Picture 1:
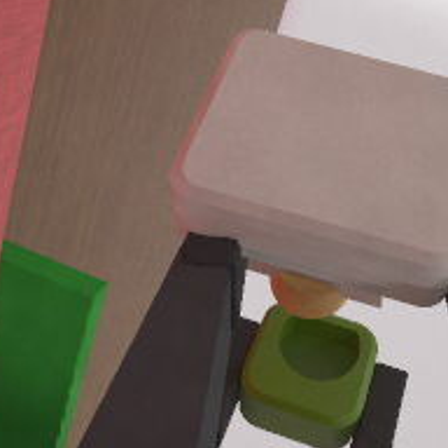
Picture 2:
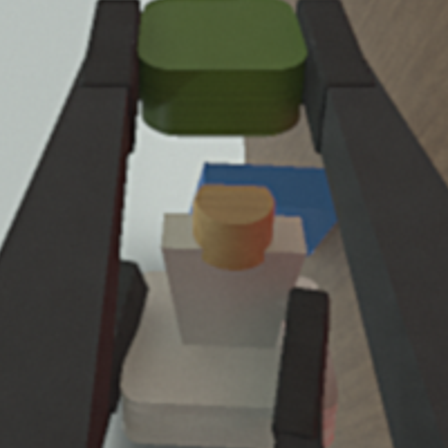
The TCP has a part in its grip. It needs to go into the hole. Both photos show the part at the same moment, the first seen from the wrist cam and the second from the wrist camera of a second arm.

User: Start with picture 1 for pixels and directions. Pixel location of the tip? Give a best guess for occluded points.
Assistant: [310, 283]

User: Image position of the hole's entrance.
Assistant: [320, 342]

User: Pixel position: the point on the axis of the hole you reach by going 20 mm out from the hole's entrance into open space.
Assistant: [330, 300]

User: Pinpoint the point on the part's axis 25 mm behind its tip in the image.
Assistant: [322, 222]

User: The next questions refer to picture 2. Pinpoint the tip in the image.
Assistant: [234, 199]

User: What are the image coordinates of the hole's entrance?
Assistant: [213, 84]

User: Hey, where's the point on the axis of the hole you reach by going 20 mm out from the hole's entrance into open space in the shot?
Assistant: [211, 160]

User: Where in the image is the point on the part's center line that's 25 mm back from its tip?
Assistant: [230, 286]

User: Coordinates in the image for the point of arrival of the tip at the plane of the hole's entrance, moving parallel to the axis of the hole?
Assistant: [238, 92]

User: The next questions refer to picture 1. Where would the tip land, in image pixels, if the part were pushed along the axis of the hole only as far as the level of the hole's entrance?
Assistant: [297, 346]

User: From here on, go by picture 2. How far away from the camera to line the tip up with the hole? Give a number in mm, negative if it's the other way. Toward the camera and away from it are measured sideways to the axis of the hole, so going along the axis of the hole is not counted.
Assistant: 2.5

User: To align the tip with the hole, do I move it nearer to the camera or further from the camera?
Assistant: Further

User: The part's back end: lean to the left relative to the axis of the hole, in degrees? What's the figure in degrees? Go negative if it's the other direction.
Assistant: 0

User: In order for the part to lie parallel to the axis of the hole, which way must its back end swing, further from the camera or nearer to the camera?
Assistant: Further

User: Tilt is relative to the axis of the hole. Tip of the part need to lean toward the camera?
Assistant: Yes

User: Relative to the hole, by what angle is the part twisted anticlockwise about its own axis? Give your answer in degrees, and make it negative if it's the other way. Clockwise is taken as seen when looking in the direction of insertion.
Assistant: 2
